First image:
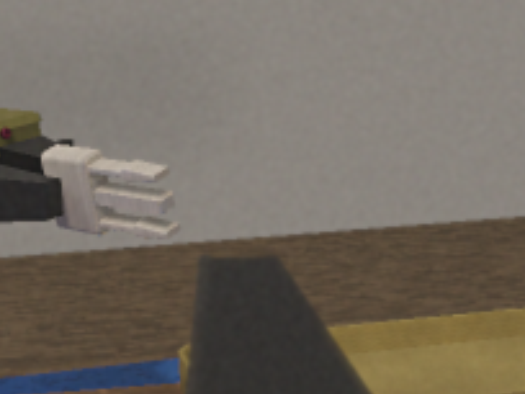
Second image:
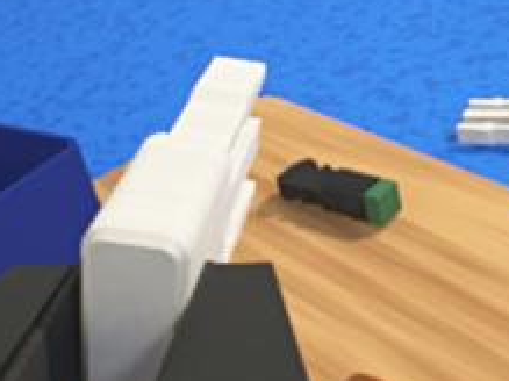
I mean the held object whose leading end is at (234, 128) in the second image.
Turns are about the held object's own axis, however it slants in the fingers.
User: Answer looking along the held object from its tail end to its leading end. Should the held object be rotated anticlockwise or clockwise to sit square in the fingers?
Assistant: Anticlockwise
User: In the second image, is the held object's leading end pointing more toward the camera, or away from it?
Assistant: Away
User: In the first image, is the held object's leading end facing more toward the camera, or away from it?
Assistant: Toward
